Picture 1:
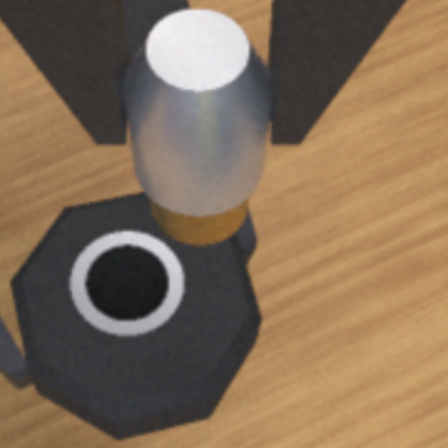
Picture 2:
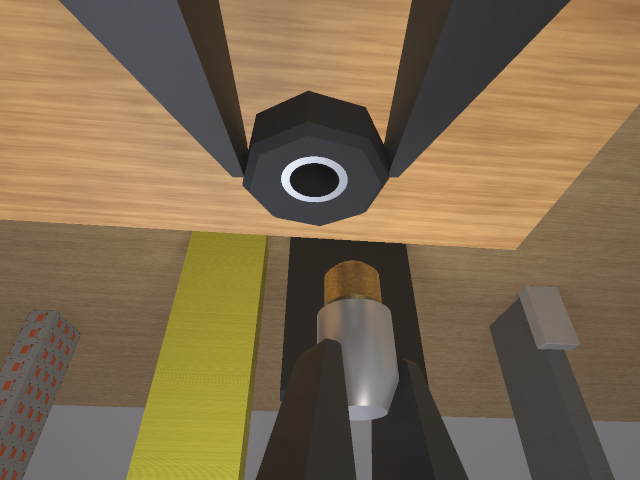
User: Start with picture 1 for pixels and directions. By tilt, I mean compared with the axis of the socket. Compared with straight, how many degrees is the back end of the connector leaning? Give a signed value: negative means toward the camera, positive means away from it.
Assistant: +4°
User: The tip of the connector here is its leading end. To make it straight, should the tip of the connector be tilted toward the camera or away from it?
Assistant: The tip should be tilted 4° away from the camera.
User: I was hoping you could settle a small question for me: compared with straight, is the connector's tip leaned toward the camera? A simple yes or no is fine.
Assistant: Yes
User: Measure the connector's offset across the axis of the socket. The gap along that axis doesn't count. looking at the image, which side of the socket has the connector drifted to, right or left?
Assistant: right
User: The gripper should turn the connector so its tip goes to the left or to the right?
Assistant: So the tip goes to the left.
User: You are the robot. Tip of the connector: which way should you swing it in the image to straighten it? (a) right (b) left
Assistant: b
